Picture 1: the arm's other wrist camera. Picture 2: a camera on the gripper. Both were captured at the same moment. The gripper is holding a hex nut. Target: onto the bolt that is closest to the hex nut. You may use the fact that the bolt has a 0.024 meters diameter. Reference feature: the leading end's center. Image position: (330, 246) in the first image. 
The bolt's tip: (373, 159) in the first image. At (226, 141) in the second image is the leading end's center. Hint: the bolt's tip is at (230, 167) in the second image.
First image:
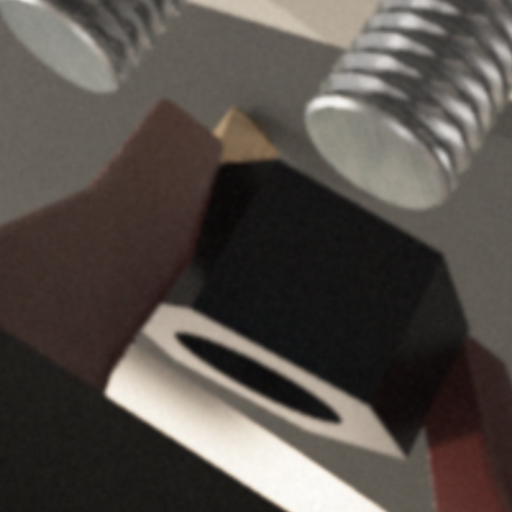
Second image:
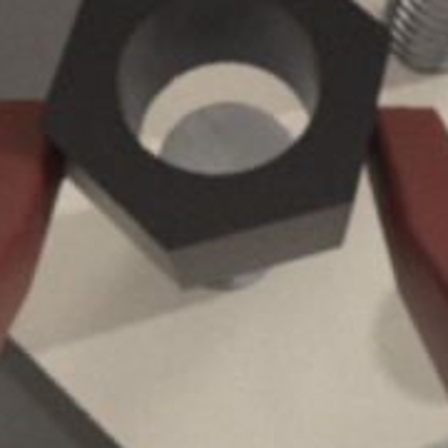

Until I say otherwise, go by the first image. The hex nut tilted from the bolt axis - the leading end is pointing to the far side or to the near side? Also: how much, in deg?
1° to the near side
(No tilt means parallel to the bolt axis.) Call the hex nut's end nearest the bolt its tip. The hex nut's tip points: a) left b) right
a
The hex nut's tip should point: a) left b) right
b
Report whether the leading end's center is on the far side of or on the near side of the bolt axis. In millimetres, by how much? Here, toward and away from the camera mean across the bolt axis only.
1.1 mm to the near side
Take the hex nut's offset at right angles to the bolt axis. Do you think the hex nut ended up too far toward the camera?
Yes
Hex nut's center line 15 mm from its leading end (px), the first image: (277, 343)
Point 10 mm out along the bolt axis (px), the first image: (337, 215)
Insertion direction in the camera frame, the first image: [0.50, -0.81, 0.31]
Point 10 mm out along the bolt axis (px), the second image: (233, 144)
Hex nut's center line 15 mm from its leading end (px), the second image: (220, 97)
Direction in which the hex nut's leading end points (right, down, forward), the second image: [0.00, 0.34, 0.94]
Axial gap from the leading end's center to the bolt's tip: 14.8 mm
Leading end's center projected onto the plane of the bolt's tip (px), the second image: (222, 176)
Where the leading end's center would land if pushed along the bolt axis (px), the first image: (384, 162)
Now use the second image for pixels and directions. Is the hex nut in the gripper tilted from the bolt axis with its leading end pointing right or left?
Right
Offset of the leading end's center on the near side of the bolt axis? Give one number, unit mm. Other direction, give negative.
1.6
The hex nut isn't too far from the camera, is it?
No, it isn't.
